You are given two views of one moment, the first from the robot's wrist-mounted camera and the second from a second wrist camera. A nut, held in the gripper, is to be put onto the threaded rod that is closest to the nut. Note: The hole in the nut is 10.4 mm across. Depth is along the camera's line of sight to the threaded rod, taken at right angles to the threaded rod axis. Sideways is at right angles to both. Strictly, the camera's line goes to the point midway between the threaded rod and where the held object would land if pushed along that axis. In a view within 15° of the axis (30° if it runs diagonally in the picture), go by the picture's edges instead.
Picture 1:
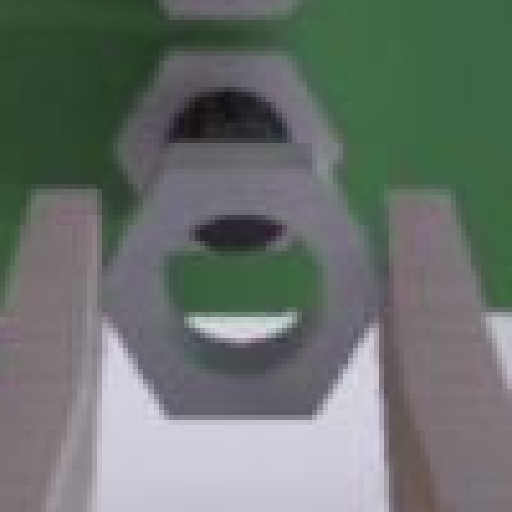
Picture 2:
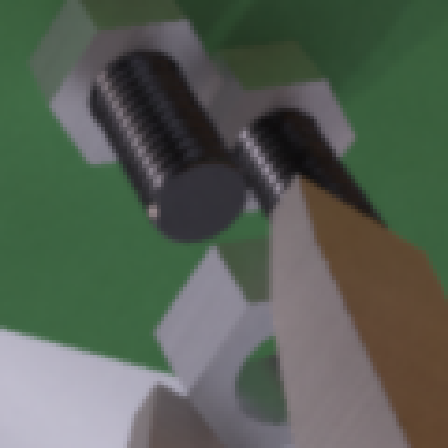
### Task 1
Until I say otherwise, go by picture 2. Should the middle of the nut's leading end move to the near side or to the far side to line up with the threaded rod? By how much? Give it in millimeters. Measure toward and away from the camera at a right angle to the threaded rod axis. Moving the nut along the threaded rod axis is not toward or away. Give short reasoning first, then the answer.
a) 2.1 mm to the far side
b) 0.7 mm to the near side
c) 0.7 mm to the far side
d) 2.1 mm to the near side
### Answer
Leading end at (257, 312), threaded rod at (201, 204)
Gap along the axis ≈ 17.4 mm
Pushed straight on, it lands at (188, 192)
Its miss has a component of 17.0 px to the near side
Scale that way ≈ 8.04 px/mm
Offset = 17.0 / 8.04 = 2.1 mm
=> a

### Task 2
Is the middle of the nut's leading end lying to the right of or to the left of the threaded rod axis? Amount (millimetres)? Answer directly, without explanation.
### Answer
Left, 0.5 mm
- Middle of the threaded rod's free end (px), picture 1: (239, 189)
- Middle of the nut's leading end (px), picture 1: (240, 263)
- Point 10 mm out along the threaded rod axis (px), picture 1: (245, 212)
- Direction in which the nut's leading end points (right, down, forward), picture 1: [0.00, -0.26, 0.97]
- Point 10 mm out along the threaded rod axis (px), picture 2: (240, 270)
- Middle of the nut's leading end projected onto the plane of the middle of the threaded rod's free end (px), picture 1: (229, 217)

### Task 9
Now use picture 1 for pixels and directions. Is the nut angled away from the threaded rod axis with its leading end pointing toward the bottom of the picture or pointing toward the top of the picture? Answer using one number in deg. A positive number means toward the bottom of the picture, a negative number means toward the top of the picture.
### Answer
-3

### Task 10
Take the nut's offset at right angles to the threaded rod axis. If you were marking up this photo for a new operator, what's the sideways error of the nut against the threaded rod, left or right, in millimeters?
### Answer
Left, 0.7 mm

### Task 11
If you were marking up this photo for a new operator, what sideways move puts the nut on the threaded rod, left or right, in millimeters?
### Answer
Right, 0.7 mm
